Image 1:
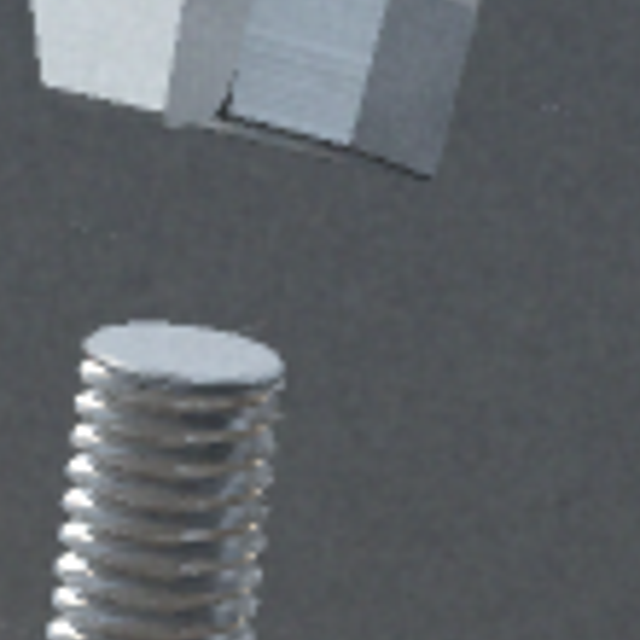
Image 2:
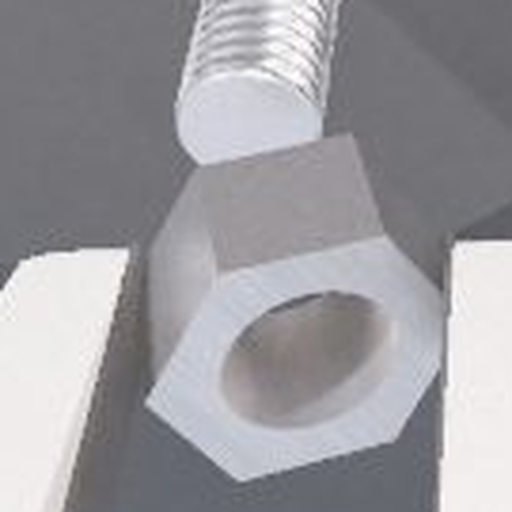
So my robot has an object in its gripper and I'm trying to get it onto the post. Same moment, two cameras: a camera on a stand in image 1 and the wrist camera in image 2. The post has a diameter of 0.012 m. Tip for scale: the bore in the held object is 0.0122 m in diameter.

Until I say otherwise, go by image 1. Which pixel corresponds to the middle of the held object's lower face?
(246, 132)
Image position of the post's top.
(185, 350)
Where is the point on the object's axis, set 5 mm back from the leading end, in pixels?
(269, 48)
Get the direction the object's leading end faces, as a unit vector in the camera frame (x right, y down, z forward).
[-0.26, 0.95, -0.16]
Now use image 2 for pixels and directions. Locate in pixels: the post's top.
(246, 129)
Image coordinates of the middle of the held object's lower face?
(282, 248)
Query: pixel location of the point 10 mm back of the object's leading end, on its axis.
(309, 359)
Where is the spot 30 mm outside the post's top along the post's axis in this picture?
(181, 473)
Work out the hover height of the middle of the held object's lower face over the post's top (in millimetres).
12.1
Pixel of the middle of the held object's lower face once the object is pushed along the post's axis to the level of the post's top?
(300, 128)
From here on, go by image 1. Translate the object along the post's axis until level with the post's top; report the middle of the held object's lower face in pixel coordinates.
(221, 337)
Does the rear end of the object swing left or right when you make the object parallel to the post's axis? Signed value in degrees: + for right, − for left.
-8
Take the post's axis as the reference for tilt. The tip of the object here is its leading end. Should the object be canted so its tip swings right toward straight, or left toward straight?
Right
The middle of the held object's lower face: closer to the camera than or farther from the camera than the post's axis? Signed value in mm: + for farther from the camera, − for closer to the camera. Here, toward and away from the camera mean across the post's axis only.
+3.8
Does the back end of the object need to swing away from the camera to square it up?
No
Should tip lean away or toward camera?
away
